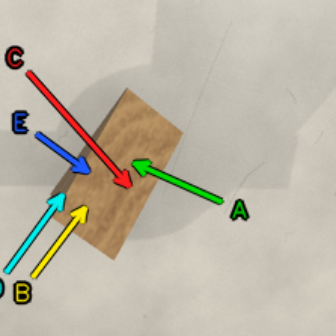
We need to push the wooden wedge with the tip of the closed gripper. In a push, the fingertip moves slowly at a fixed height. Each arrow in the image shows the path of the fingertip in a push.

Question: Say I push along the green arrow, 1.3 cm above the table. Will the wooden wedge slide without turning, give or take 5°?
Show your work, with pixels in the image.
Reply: The push goes from (220, 201) to (135, 163).
In the image, it goes mostly left.
The center of mass is at (107, 185).
The push's line passes above the center of mass.
Pushing left, above the center of mass, turns it counterclockwise.
Answer: No.
